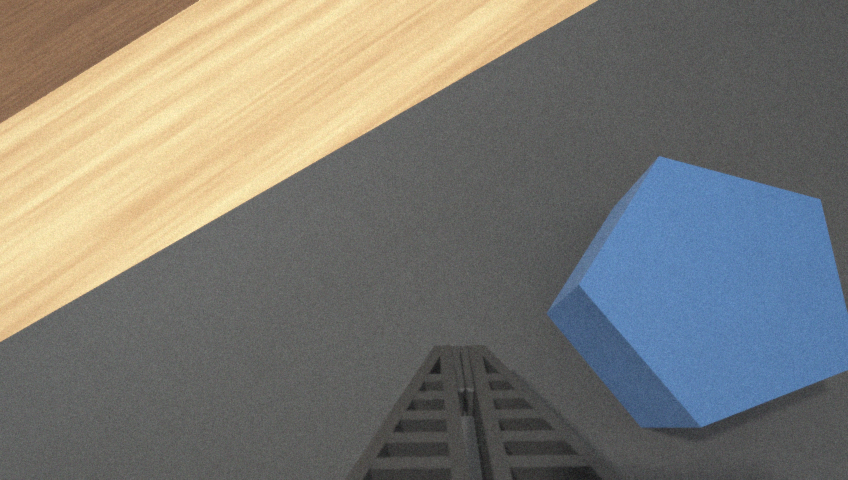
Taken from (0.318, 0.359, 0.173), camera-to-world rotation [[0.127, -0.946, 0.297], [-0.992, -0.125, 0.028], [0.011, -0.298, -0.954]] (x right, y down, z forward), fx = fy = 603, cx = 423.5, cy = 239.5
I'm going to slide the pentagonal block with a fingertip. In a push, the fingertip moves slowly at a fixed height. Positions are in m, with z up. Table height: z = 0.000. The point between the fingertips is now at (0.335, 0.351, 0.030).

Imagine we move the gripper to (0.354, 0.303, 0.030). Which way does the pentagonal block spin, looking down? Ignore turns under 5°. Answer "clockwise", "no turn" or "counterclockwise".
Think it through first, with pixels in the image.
The push goes from (459, 357) to (668, 303).
In the image, it goes mostly right.
The center of mass is at (689, 297). Projected to the push's height, it's at (710, 287).
The push's line passes through the center of mass.
Pushing right, through the center of mass, slides it with almost no turn.
Answer: no turn

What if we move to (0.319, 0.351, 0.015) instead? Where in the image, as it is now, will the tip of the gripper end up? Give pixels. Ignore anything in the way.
(450, 426)

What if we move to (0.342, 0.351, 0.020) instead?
(459, 332)

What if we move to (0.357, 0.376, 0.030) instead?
(368, 254)

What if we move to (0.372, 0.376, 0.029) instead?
(381, 201)

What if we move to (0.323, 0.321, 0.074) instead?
(663, 424)
